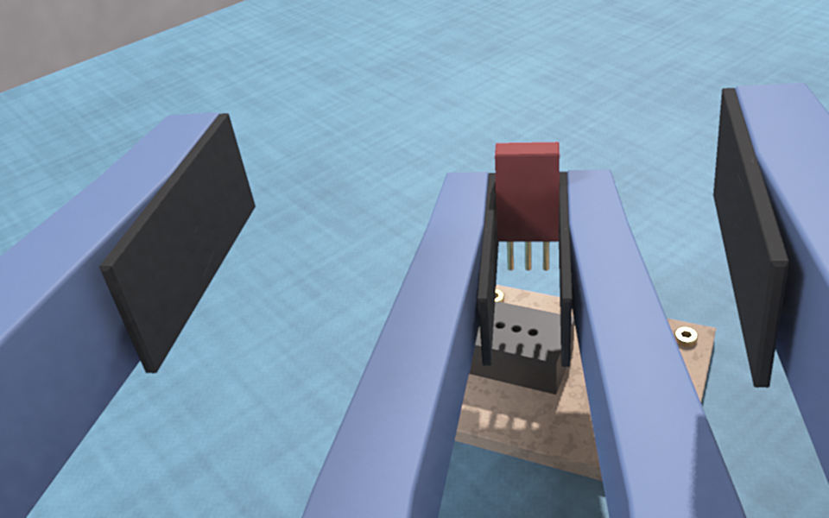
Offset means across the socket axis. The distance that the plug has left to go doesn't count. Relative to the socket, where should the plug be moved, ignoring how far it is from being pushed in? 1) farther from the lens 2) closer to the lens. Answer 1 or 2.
2

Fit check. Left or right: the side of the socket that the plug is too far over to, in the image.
Right

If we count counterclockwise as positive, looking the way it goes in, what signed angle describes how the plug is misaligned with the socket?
16°

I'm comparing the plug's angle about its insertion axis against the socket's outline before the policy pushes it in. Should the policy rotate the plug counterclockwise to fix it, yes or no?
No.

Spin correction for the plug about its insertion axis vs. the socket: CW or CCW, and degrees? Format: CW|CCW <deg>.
CW 16
